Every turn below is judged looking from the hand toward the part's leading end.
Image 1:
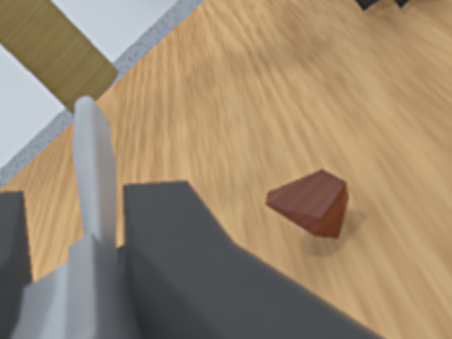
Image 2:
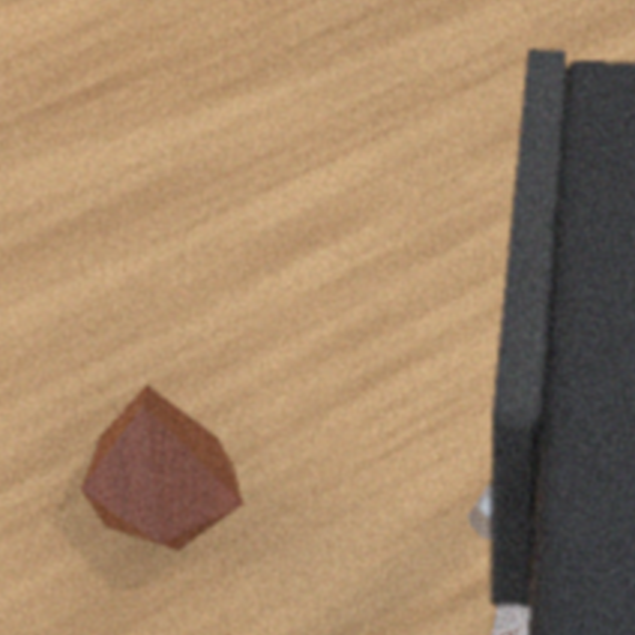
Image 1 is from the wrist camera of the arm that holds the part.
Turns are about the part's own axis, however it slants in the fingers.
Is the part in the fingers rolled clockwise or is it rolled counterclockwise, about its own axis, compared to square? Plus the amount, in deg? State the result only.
counterclockwise, 32 degrees
